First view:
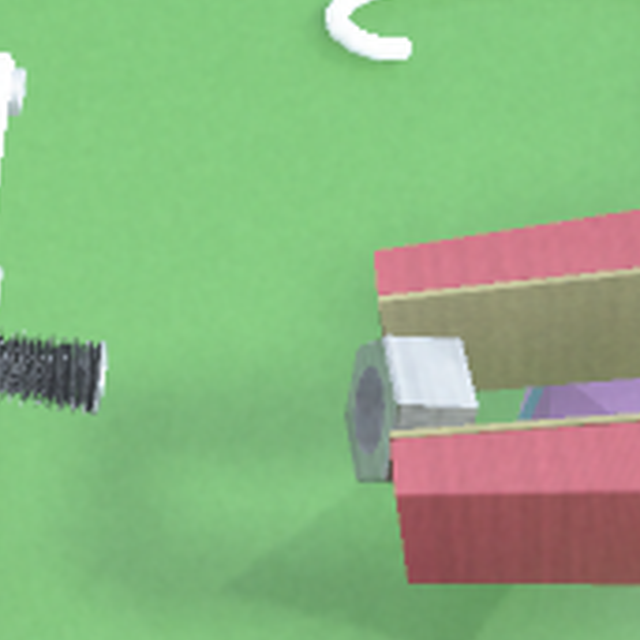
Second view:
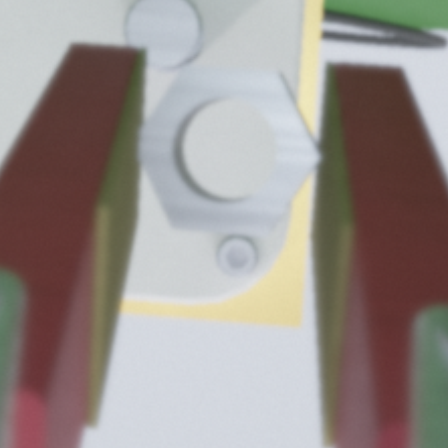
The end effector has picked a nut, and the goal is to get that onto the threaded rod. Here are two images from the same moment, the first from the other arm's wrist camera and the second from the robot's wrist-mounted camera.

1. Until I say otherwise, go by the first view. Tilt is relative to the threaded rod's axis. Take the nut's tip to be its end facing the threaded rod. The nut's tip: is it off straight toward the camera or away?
Toward, by 3°.
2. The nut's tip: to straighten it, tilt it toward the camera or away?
Away, by 3°.
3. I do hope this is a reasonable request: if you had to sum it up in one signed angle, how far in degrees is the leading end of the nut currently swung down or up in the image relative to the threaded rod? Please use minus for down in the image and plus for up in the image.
-5°
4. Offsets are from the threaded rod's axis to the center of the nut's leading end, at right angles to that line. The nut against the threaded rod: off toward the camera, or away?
toward the camera
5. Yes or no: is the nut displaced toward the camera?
Yes
